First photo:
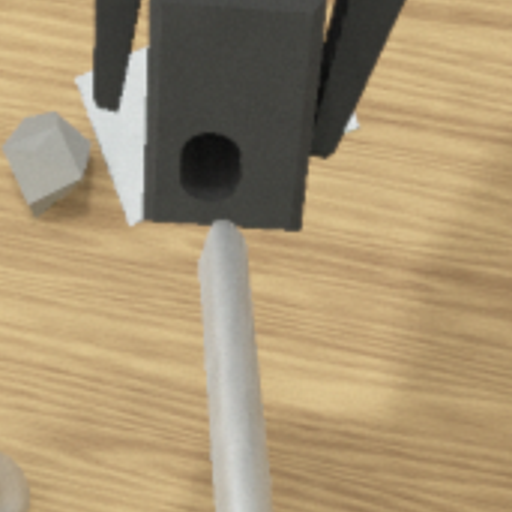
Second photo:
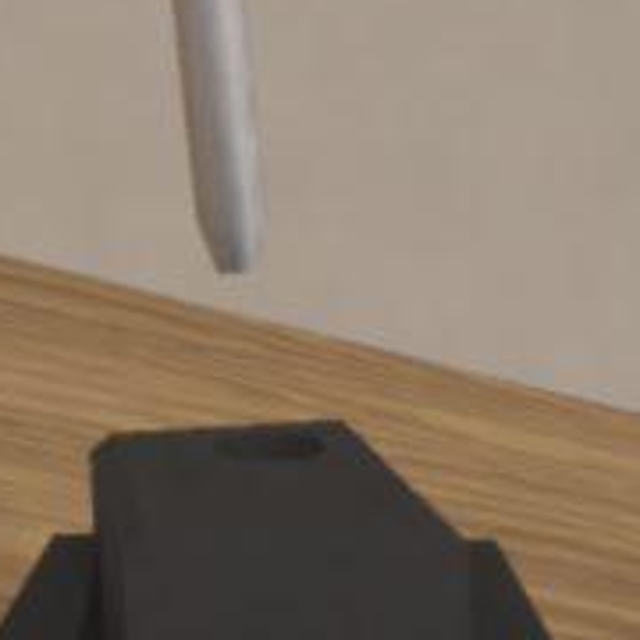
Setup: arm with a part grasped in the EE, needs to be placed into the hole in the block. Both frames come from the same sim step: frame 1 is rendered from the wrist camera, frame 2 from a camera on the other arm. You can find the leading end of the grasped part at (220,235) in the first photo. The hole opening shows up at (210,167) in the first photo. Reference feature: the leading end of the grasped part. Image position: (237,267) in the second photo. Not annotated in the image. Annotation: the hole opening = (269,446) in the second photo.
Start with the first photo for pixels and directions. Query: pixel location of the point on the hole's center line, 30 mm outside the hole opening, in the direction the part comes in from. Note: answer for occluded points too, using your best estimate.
(199,323)

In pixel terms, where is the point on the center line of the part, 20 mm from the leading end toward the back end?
(229,335)

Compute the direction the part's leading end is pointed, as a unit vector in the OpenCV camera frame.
[-0.05, -0.66, 0.75]

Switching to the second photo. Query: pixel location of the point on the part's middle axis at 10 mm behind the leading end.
(223,132)

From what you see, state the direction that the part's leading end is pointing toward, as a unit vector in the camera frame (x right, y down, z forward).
[0.11, 0.98, 0.19]

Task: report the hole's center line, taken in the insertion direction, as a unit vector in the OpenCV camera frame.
[0.04, 0.99, 0.10]

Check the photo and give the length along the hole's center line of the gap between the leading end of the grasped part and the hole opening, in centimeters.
1.35

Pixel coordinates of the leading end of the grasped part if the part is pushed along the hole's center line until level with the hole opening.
(244,447)

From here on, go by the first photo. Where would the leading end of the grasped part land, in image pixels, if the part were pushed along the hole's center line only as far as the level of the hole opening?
(224,169)

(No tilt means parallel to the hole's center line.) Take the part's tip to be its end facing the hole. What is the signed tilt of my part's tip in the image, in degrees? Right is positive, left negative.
-5°

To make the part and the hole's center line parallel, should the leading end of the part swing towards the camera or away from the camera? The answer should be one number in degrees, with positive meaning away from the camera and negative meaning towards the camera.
-5

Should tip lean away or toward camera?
toward

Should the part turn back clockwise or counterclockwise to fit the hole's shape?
counterclockwise

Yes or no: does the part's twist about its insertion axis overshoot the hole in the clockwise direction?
Yes

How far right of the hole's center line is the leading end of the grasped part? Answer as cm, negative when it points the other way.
0.19

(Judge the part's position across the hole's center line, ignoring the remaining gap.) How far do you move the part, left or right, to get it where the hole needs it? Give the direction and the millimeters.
1.9 mm left

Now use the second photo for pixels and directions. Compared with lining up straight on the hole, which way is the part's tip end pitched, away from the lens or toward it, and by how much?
Away from the lens, 5°

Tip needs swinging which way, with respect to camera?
Toward the camera.
